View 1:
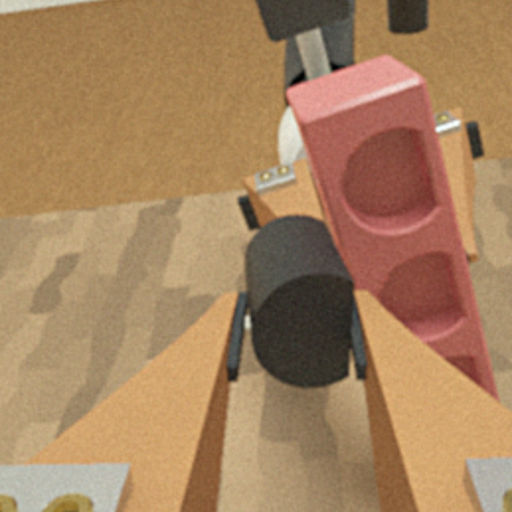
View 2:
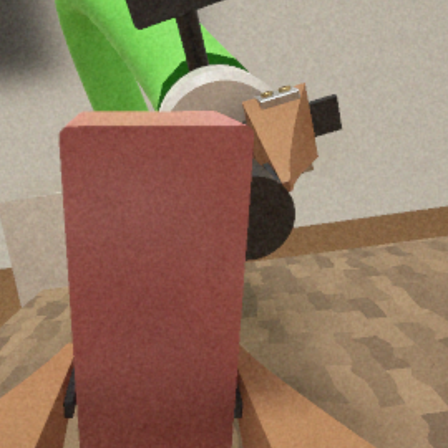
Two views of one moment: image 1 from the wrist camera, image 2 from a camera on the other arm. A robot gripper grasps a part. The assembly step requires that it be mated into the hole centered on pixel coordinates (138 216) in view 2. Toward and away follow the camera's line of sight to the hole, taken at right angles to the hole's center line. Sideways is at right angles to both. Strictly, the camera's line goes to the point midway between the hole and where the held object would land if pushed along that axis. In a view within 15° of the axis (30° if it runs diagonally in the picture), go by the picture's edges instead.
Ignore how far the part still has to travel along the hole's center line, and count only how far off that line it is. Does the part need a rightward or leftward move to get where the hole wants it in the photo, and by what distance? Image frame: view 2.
Leftward, 28 mm
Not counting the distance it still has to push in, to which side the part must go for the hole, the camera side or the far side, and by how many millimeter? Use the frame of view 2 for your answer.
To the camera side, 20 mm.
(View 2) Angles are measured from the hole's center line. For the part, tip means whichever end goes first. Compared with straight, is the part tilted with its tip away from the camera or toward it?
It's tilted with its tip away from the camera.
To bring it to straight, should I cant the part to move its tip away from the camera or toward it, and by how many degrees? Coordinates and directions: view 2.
Tip toward the camera, 5°
